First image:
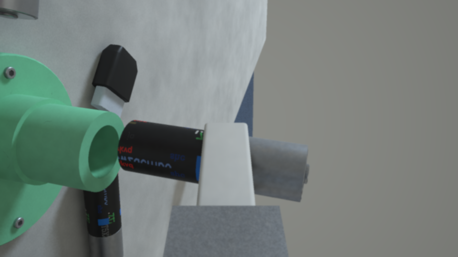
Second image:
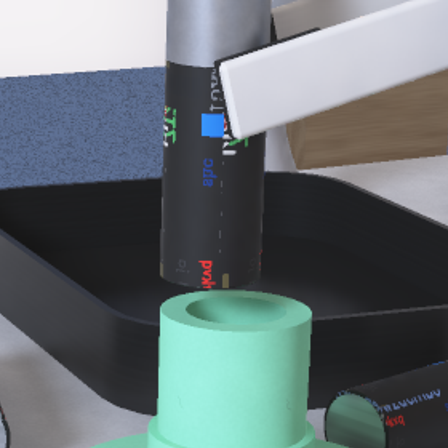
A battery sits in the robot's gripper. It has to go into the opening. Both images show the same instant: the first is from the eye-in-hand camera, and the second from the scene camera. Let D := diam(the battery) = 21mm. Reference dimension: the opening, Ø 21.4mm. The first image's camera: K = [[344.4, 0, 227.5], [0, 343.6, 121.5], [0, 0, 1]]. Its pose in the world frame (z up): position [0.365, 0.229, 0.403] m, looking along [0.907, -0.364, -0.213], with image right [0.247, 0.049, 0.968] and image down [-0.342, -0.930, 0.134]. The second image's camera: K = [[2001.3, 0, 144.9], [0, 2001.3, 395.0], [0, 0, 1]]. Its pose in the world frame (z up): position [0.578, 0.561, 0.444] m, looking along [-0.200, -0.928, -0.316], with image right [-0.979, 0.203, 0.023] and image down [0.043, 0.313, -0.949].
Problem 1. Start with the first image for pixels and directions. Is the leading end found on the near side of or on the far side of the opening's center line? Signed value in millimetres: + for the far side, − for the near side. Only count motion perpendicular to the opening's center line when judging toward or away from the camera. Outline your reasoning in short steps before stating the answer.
The first image: leading end at [130, 145], opening at [104, 151]
The second image: leading end at [210, 276], opening at [236, 310]
Let g be the gap along the axis, d the offset away from the first image's camera, and s the offset downward in the first image
s ≈ -4.3 mm
In the first image it looks 9.3 mm out along the axis: 0.86 g + 0.51 d + 0.01 s = 9.3
In the second image it looks -5.7 mm across the axis (right is positive): -0.97 d + 0.25 s = -5.7
Solving: g = 8.0 mm, d = 4.8 mm
Final answer: +4.8
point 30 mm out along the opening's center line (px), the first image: [175, 163]
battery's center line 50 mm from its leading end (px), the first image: [250, 164]
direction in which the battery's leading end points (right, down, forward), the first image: [-0.97, -0.13, 0.21]
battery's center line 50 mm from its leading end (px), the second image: [218, 37]
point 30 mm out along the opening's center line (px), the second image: [241, 171]
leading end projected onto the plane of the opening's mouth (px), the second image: [208, 313]
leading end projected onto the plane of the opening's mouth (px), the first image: [113, 142]

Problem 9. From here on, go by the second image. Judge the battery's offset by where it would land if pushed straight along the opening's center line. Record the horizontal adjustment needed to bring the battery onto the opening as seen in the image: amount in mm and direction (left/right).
5.7 mm right

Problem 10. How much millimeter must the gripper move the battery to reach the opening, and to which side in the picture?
5.7 mm to the right
